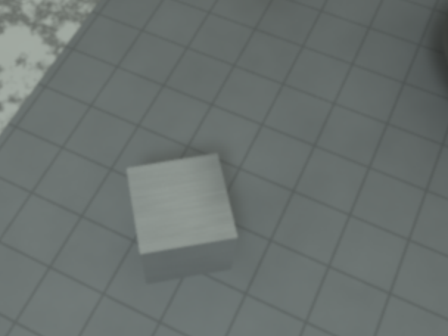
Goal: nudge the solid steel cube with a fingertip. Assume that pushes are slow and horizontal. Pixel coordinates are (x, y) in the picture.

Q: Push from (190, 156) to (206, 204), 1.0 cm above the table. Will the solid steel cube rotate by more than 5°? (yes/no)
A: yes
